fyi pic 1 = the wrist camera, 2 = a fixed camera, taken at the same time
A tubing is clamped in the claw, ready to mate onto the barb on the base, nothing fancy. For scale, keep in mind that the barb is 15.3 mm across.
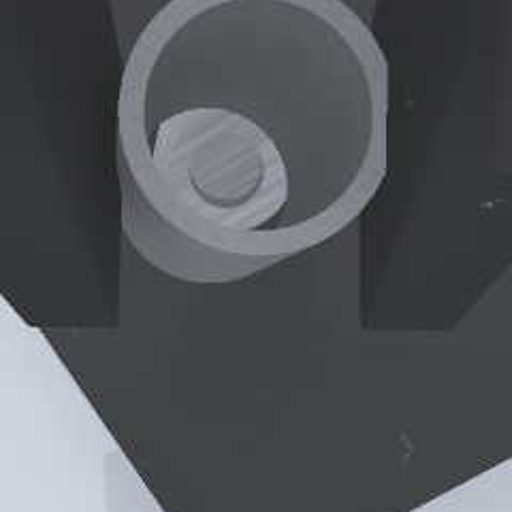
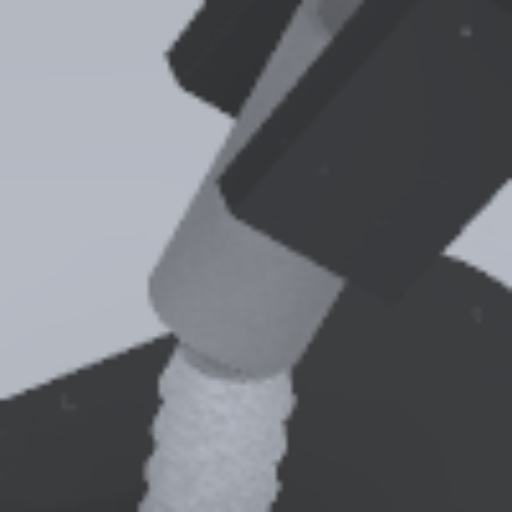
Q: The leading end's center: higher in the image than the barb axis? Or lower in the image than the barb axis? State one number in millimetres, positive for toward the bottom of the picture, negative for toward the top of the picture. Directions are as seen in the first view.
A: +1
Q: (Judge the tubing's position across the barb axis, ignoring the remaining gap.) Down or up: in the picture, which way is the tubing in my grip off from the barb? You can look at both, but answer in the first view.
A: down
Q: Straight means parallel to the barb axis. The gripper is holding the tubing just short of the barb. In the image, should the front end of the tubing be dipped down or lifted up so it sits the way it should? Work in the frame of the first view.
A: up
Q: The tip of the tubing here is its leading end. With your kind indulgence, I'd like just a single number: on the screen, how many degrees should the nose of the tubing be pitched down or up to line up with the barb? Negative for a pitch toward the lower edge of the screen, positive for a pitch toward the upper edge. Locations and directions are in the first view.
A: +17°
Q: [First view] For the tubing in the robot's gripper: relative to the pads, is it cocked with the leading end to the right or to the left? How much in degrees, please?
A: left, 6°
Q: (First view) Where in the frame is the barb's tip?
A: (226, 170)
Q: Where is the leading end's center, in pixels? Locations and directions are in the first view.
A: (209, 187)
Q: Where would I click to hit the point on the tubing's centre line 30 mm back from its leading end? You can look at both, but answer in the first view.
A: (243, 138)
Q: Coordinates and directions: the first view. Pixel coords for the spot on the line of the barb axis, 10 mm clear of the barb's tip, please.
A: (228, 188)
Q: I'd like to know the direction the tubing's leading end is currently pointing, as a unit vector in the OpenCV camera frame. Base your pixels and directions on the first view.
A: [-0.10, -0.07, 0.99]
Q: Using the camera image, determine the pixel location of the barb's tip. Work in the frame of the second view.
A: (233, 352)
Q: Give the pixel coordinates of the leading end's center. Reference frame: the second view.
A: (224, 318)
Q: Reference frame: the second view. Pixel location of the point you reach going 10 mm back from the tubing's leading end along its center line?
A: (263, 250)
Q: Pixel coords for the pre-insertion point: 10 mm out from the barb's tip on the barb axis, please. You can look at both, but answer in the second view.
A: (245, 277)
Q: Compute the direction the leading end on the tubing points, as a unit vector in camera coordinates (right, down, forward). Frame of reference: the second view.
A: [-0.35, 0.72, 0.60]
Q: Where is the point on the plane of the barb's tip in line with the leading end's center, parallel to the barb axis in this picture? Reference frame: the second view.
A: (220, 343)
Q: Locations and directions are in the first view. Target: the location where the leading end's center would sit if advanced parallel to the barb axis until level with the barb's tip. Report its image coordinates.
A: (208, 181)
